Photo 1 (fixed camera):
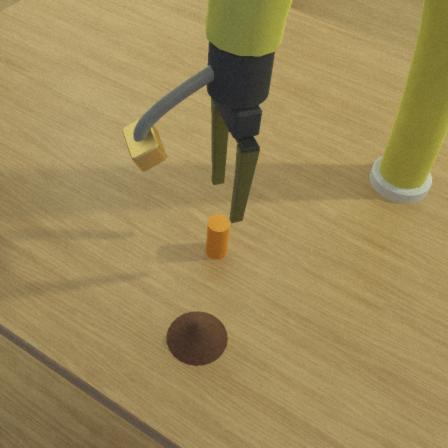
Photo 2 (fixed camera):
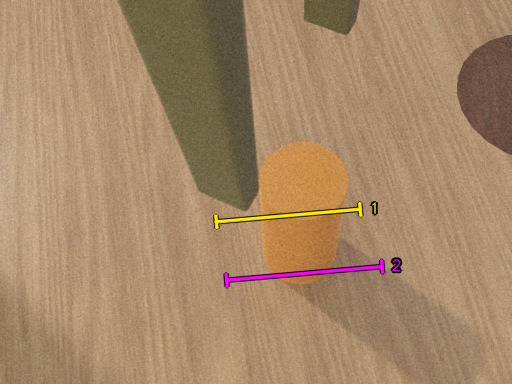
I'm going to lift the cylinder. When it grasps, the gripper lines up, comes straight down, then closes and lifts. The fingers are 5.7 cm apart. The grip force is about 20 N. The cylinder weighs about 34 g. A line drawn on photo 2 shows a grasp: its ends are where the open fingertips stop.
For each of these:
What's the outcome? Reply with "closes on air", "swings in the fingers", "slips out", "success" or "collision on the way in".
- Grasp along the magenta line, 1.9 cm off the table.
slips out
